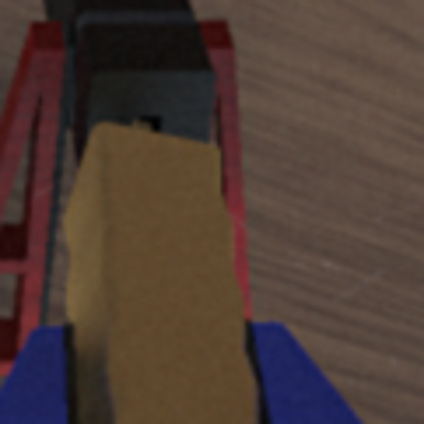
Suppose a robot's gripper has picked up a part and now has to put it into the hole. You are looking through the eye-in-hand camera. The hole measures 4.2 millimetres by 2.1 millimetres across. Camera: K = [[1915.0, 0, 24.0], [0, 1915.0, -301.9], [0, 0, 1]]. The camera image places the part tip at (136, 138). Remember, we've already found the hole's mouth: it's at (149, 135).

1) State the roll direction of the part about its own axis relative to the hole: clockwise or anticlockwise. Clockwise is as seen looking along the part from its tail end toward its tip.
clockwise
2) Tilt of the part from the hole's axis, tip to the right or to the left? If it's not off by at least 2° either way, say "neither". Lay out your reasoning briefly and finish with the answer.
Tip at (136, 138)
30 mm back along its center line: (160, 393)
If it were straight, that would be at (201, 386)
The difference has a component of 41.4 px to the left
At about 14.08 px/mm, that's 41.4 / 14.08 = 2.9 mm
Its tail end leans asin(2.9 / 30) = 6° that way, so its tip points to the right
So: right
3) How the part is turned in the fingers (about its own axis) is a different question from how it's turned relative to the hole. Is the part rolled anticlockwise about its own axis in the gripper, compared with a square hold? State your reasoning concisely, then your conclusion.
Across its tip, its midline runs from (128, 137) to (145, 140)
Square in the fingers, that would run from (127, 139) to (145, 138)
So it's rolled about 16° clockwise
So: no
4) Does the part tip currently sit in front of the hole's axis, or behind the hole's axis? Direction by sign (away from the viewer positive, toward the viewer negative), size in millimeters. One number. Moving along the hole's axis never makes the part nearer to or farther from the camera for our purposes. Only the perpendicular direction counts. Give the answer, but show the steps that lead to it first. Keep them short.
Tip at (136, 138), hole at (149, 135)
Gap along the axis ≈ 1.8 mm
Pushed straight in, it lands at (133, 126)
Its miss has a component of 12.6 px toward the viewer
Scale that way ≈ 9.61 px/mm
Offset = 12.6 / 9.61 = 1.3 mm
So: -1.3
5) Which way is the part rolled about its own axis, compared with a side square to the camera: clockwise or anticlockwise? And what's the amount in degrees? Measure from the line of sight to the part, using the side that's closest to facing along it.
clockwise, 20°
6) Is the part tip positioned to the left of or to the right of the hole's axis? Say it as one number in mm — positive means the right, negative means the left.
-1.1
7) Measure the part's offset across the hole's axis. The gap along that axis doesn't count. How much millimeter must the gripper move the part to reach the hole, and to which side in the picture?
1.1 mm to the right
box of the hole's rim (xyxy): [135, 115, 162, 155]
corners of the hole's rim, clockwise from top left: (139, 115), (162, 115), (158, 155), (135, 155)
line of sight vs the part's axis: 36°
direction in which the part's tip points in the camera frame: [0.00, -0.39, 0.92]
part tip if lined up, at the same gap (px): (152, 147)
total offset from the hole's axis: 1.7 mm
